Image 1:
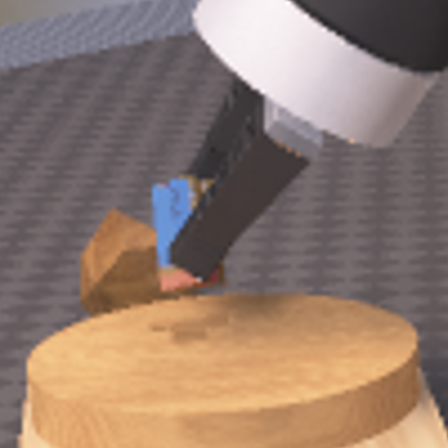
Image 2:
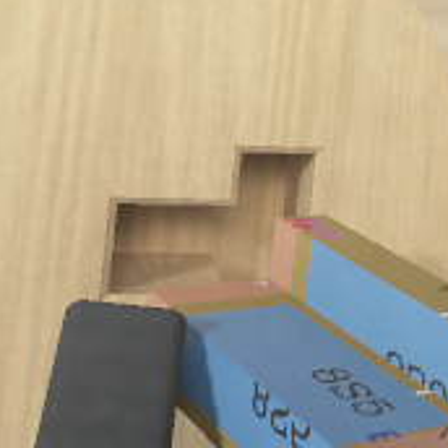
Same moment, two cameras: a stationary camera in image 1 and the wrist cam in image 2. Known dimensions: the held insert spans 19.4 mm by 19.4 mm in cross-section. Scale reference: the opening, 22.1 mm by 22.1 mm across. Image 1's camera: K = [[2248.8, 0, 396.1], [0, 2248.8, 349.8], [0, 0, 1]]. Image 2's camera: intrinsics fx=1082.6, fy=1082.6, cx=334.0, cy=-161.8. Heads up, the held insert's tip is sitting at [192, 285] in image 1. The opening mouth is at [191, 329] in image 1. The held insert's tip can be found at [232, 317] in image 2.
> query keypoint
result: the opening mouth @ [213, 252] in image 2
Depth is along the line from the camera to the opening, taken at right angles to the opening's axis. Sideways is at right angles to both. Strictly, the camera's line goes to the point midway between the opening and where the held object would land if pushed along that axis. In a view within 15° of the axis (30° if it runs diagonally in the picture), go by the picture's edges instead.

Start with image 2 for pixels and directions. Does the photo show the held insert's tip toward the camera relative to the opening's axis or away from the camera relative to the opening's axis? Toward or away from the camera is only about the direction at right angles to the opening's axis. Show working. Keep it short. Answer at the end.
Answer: Image 2: tip at [232, 317], opening at [213, 252]
Image 1: tip at [192, 285], opening at [191, 329]
Let g be the gap along the axis, d the offset away from image 2's camera, and s the offset to the right in image 2
s ≈ -0.7 mm
In image 2 it looks 6.4 mm out along the axis: 0.38 g + 0.93 d + 0.01 s = 6.4
In image 1 it looks 13.2 mm out along the axis: 0.96 g + 0.13 d + 0.26 s = 13.2
Solving: g = 13.8 mm, d = 1.3 mm
=> Away
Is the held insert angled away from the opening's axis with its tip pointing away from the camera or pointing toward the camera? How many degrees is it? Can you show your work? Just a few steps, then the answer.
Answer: Tip at [232, 317]
20 mm back along its center line: [347, 409]
If it were straight, that would be at [273, 420]
The difference has a component of 33.5 px away from the camera
At about 11.46 px/mm, that's 33.5 / 11.46 = 2.9 mm
Its rear end leans asin(2.9 / 20) = 8° that way, so its tip points toward the camera
=> Toward, 8 degrees
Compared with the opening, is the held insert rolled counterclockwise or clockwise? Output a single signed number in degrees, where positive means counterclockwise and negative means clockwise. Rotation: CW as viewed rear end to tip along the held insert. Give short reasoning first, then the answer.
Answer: Across its tip, its midline runs from [219, 417] to [246, 219]
Matched to the opening, that would run from [222, 416] to [242, 219]
So it's rolled about 3° clockwise
=> -3
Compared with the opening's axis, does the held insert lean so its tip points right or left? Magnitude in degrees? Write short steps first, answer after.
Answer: Tip at [232, 317]
20 mm back along its center line: [347, 409]
If it were straight, that would be at [273, 420]
The difference has a component of 74.1 px right
At about 12.38 px/mm, that's 74.1 / 12.38 = 6.0 mm
Its rear end leans asin(6.0 / 20) = 17° that way, so its tip points left
=> Left, 17 degrees
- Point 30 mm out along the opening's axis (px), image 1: [183, 233]
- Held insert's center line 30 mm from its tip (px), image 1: [183, 185]
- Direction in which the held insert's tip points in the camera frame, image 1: [0.09, 1.00, -0.03]
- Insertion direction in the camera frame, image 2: [-0.26, 0.01, 0.97]
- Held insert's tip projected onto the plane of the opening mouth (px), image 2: [212, 266]
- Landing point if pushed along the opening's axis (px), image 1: [196, 329]
